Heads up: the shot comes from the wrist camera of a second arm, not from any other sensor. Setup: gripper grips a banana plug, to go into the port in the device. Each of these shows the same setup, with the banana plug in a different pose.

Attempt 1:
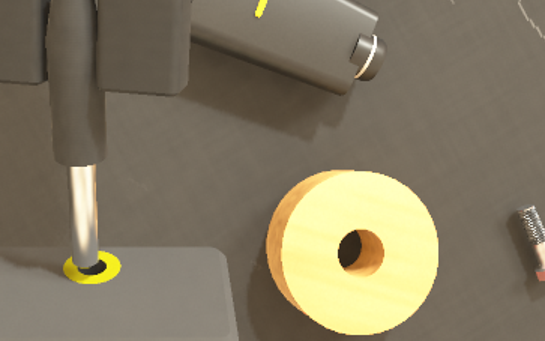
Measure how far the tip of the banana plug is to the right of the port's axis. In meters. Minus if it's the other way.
-0.001
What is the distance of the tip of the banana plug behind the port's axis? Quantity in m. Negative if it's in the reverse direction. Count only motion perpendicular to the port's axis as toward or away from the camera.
-0.003
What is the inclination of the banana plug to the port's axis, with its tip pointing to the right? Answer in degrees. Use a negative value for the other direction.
0
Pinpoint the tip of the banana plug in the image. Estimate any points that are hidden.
x=85, y=263
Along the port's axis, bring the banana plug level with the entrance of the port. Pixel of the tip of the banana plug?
x=86, y=277

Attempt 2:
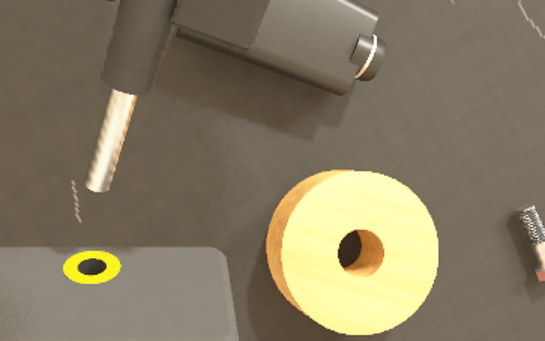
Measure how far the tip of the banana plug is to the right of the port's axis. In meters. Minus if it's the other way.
0.001
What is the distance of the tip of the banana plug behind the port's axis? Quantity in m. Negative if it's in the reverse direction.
0.001
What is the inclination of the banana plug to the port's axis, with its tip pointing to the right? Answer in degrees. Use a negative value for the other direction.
-15
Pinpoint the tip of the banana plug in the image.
x=95, y=187
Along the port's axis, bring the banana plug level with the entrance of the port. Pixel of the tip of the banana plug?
x=98, y=261
